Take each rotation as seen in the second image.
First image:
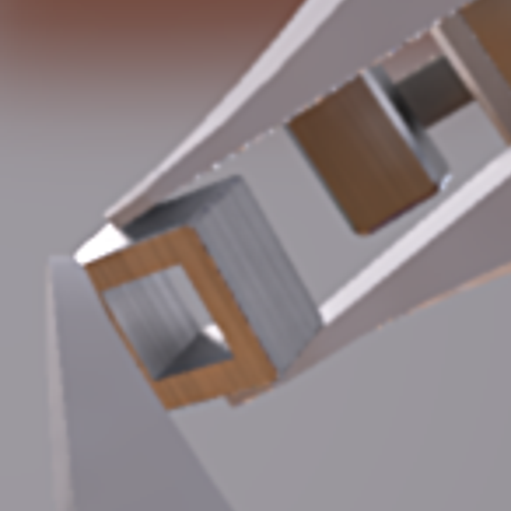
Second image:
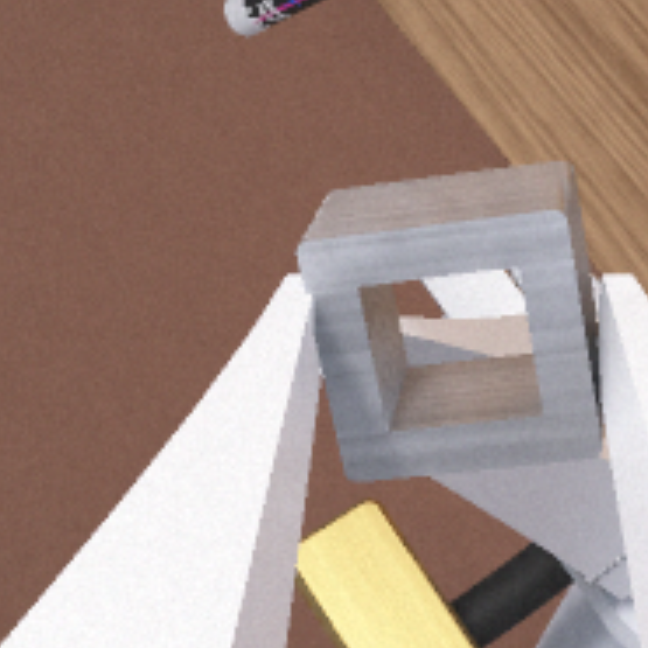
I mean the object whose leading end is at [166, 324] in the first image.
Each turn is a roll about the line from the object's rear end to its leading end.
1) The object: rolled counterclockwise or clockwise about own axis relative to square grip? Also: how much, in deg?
Counterclockwise, 10 degrees
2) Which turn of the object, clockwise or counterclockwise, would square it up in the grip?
Clockwise
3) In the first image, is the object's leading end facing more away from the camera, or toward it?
Toward
